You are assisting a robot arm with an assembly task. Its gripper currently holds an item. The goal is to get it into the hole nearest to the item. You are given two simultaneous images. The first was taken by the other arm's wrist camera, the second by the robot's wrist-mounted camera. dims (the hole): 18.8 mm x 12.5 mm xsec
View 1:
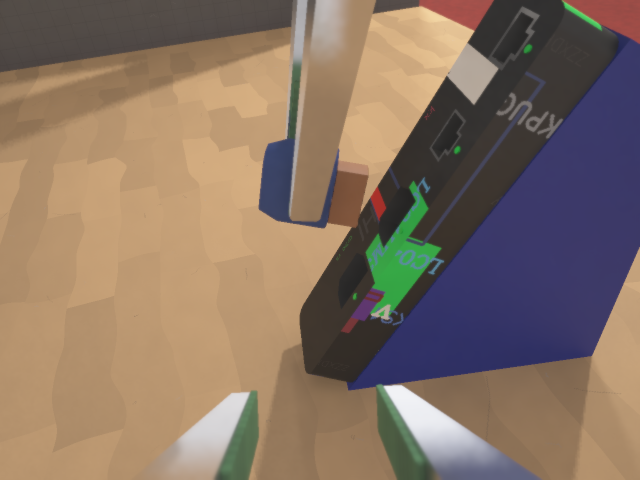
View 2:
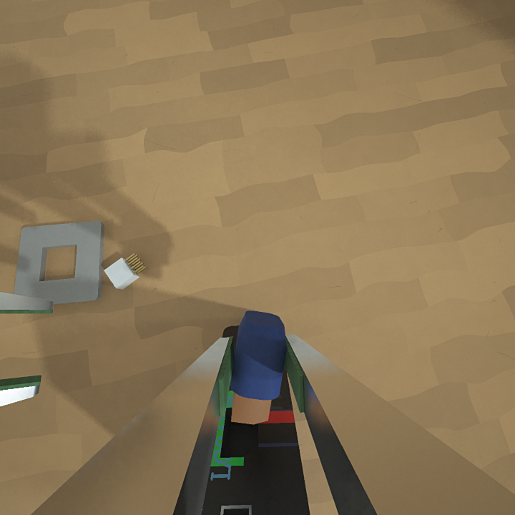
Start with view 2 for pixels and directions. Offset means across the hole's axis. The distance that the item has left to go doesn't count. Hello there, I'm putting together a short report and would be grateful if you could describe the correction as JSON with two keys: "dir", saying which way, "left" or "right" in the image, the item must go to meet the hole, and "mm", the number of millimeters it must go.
{"dir": "left", "mm": 3.4}
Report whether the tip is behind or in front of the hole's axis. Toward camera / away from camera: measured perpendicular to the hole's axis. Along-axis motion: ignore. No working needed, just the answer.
in front
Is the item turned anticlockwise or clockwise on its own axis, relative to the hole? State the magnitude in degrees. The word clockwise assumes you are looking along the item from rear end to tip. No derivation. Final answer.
anticlockwise, 2°
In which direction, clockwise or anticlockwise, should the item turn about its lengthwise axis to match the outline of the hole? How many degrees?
clockwise, 2°
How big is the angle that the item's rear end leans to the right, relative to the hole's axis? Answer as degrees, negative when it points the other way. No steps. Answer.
12
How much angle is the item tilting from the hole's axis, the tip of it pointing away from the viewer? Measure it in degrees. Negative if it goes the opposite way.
-17
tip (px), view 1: [362, 193]
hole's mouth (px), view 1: [394, 213]
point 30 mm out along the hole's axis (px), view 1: [307, 182]
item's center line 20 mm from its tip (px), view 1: [298, 182]
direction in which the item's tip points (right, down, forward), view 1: [0.99, 0.16, 0.03]
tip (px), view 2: [249, 407]
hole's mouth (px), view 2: [240, 429]
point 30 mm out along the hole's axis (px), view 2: [236, 359]
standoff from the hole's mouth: 11.4 mm
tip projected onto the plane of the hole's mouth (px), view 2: [250, 432]
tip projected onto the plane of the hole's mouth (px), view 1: [393, 204]
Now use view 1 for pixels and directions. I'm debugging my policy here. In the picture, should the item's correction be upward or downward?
Downward
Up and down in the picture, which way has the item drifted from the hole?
Up
